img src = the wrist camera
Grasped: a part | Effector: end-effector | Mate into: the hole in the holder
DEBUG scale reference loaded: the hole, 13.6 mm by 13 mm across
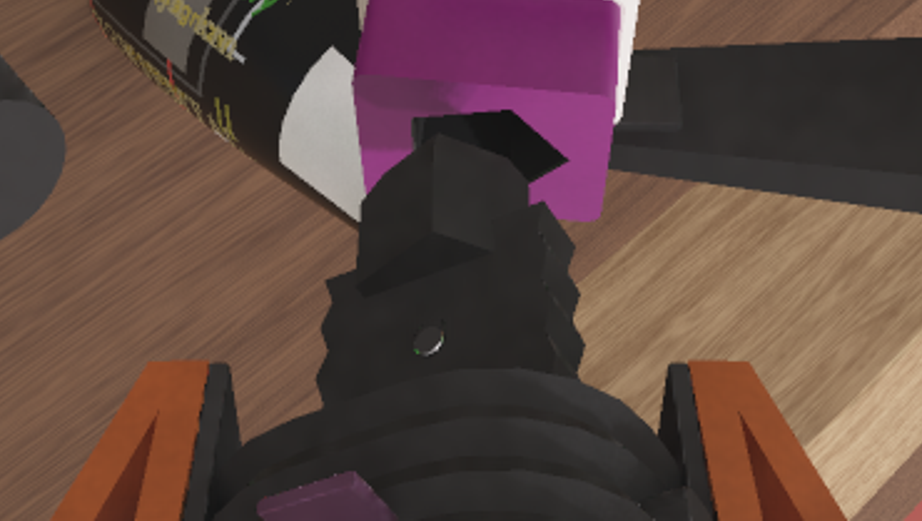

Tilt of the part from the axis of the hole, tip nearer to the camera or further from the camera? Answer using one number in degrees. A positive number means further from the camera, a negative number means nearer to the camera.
15

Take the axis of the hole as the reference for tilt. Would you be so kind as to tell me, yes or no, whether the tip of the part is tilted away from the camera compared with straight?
Yes
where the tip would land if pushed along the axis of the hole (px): [456, 122]
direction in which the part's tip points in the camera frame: [0.00, -0.57, 0.82]
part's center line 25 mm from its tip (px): [448, 457]

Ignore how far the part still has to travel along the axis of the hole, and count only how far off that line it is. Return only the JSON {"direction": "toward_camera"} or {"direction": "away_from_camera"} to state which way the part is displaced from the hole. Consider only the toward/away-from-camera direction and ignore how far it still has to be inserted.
{"direction": "toward_camera"}

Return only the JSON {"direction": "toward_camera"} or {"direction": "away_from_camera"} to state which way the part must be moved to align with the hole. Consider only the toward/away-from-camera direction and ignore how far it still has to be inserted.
{"direction": "away_from_camera"}
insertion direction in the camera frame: [0.12, -0.76, 0.64]

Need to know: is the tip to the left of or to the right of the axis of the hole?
left

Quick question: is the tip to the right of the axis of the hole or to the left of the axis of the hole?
left

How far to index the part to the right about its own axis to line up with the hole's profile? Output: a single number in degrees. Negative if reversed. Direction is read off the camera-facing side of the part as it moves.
28

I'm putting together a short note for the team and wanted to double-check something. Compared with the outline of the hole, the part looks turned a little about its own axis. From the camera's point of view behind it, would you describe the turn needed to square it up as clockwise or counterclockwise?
Clockwise
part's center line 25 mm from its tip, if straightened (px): [406, 499]
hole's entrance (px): [482, 152]
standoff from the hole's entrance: 5.4 mm
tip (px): [448, 179]
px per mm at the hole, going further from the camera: 6.1

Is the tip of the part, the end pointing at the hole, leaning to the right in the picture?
No
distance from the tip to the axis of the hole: 4.9 mm
